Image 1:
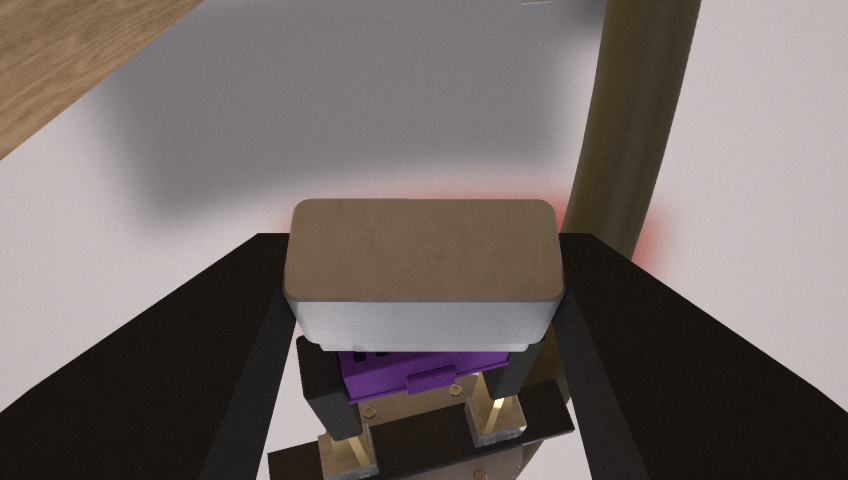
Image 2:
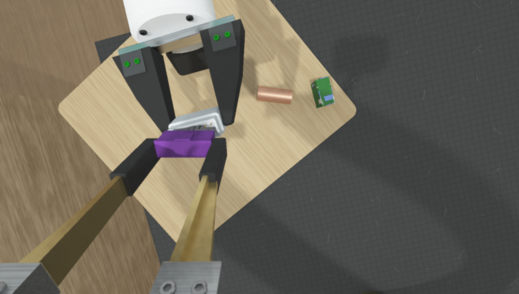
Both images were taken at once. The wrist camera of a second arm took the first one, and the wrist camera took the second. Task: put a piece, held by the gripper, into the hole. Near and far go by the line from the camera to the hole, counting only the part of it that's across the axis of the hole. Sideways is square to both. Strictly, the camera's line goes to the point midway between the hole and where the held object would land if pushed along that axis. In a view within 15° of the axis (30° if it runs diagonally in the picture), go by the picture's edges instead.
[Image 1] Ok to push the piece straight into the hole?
No. Twist the piece 14° counterclockwise, as seen from its rear end. Then slide it straight in.
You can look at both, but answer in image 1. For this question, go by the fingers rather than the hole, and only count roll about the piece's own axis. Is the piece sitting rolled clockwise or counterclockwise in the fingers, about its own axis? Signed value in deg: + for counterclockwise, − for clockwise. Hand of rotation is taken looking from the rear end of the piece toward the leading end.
0
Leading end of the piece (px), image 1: (423, 329)
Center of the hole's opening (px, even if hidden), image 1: (424, 314)
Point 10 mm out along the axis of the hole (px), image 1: (424, 335)
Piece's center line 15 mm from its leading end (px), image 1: (423, 356)
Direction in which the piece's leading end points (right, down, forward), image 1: [0.00, -0.51, -0.86]
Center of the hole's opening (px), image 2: (193, 133)
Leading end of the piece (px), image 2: (191, 137)
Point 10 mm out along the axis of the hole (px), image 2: (189, 139)
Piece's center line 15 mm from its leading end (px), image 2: (184, 148)
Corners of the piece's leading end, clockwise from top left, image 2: (165, 130), (214, 130), (216, 144), (168, 145)
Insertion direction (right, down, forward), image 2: [0.00, -0.46, 0.89]
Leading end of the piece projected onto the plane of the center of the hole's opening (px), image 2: (193, 133)
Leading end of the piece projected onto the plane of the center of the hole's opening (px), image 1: (423, 314)
